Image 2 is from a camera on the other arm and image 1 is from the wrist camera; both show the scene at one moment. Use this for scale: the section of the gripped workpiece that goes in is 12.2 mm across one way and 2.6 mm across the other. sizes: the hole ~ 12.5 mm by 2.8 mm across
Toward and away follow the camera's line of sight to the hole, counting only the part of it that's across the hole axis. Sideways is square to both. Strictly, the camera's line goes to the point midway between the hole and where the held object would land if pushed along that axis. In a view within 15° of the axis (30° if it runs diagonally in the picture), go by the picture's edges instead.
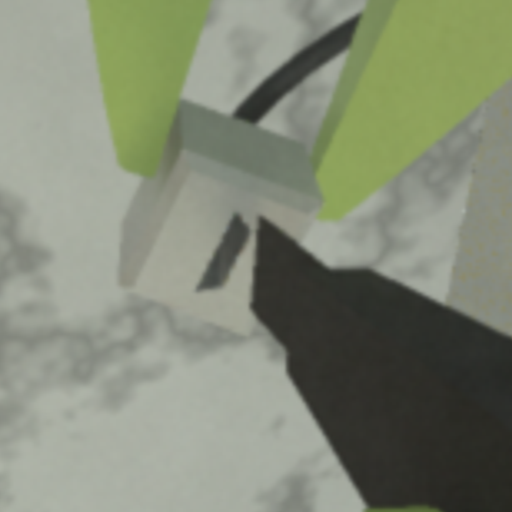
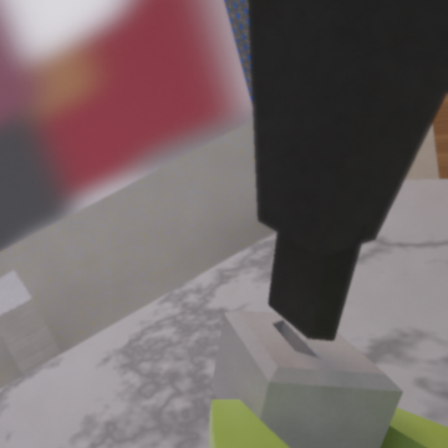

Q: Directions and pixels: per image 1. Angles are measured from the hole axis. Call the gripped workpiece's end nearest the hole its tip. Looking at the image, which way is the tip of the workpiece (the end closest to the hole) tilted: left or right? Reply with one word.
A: left
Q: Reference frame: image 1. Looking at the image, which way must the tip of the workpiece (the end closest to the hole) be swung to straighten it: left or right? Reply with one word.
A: right
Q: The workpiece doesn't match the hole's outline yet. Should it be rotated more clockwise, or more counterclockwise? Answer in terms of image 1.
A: It should be rotated more clockwise.
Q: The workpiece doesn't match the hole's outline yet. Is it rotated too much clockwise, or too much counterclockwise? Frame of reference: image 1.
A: It's rotated too much counterclockwise.
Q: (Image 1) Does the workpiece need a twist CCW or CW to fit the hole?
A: It needs an 18° twist CW.
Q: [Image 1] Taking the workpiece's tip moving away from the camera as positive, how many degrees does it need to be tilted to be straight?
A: -6°
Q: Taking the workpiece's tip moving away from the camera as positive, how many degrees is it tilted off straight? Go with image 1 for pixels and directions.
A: 6°
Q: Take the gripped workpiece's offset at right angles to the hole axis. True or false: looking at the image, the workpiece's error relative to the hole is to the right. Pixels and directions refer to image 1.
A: True
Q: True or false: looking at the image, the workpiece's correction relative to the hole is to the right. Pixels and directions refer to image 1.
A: False
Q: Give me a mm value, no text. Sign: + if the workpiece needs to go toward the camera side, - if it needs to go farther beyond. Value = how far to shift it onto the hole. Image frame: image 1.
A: -2
